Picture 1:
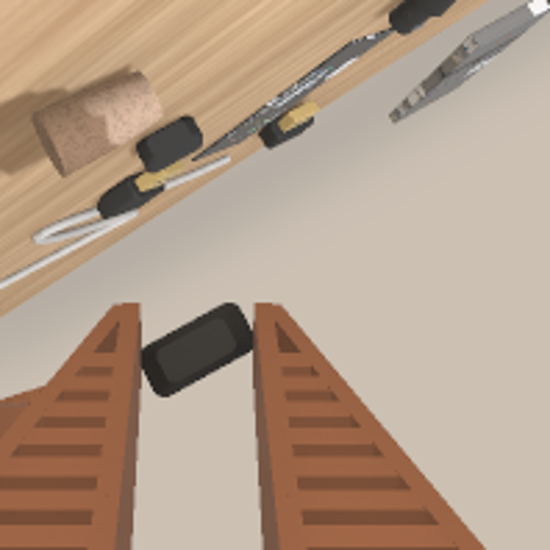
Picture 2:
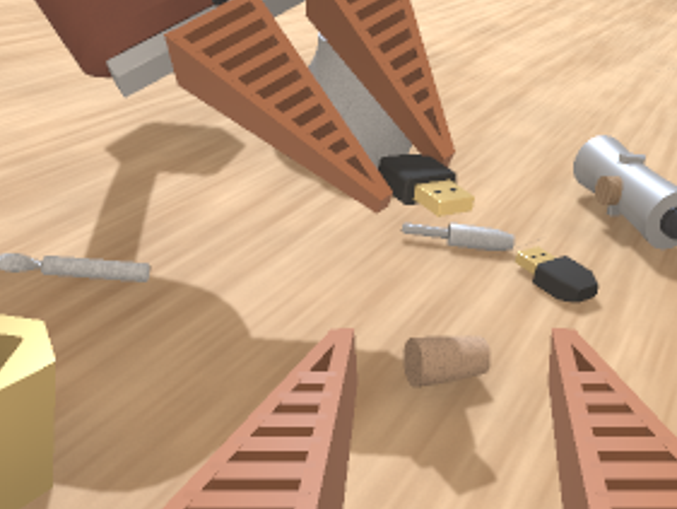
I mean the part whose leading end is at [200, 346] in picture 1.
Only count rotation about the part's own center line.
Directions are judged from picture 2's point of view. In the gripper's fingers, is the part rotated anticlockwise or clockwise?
Clockwise

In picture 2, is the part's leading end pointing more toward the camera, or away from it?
Toward

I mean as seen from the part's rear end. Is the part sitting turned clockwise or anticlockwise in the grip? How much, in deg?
Anticlockwise, 28 degrees
